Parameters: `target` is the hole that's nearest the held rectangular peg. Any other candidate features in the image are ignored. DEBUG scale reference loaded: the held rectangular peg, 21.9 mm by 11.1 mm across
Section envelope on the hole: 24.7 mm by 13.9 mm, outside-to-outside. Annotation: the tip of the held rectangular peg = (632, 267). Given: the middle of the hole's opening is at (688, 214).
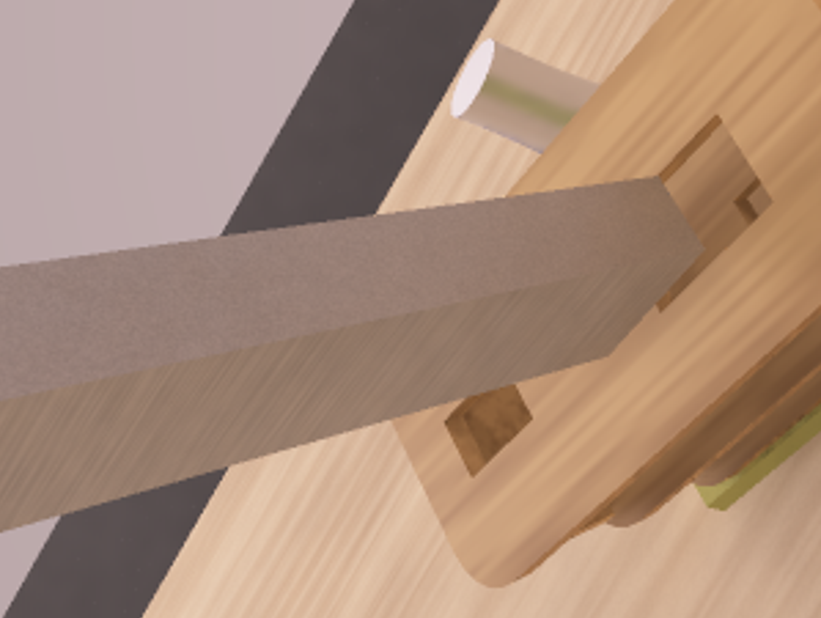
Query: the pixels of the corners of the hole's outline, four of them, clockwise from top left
(716, 112), (773, 202), (660, 313), (610, 225)
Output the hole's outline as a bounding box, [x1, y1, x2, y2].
[610, 112, 773, 313]
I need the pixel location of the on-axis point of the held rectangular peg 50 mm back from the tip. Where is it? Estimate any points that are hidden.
(227, 355)
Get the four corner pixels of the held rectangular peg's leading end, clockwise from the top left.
(658, 175), (705, 249), (608, 356), (566, 284)
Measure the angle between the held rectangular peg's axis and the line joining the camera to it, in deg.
46.3°
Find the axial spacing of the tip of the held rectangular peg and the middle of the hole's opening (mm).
9 mm
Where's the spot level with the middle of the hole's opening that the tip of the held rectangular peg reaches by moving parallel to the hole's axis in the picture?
(684, 254)
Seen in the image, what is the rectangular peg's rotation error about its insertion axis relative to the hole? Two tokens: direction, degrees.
anticlockwise 2.7
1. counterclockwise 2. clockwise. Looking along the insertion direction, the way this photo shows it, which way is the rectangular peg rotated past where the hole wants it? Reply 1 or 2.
1
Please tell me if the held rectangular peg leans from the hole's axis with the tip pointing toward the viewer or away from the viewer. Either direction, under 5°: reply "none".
none
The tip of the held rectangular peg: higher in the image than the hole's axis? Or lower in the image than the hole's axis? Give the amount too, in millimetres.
Lower, 5 mm
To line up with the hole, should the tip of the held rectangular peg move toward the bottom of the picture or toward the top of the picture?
Up
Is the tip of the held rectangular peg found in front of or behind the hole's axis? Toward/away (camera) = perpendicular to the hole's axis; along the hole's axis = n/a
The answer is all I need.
Behind
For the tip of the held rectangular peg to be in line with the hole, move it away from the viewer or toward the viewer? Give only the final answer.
Toward
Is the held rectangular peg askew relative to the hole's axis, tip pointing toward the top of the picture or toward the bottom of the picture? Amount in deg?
Down, 1.2°
